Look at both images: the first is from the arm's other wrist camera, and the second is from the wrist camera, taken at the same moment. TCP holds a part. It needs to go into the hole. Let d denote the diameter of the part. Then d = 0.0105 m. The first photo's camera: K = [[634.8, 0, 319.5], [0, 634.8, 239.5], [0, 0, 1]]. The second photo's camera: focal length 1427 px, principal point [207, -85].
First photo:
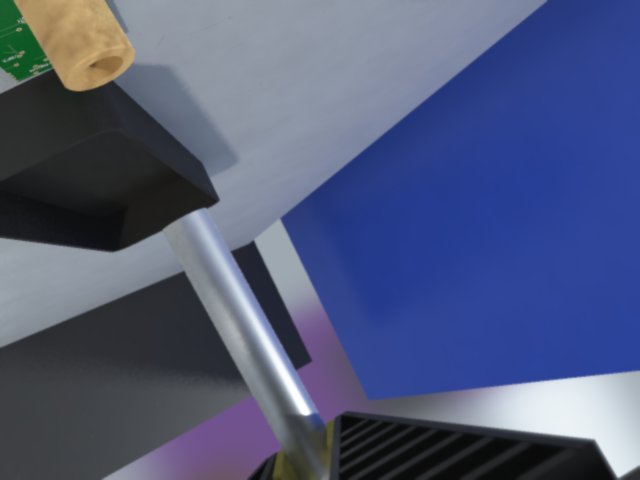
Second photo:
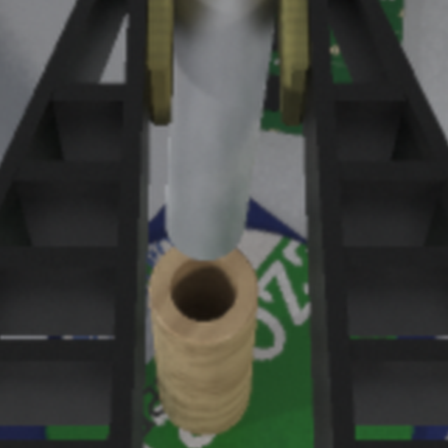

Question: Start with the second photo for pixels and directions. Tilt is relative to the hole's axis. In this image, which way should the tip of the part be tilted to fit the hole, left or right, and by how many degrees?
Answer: Right, 2 degrees

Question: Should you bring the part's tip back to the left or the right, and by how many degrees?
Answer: The right, 2°

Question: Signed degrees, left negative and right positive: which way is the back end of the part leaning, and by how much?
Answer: +2°

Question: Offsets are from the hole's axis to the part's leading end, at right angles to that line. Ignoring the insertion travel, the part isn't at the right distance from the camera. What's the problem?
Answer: It's too close to the camera.
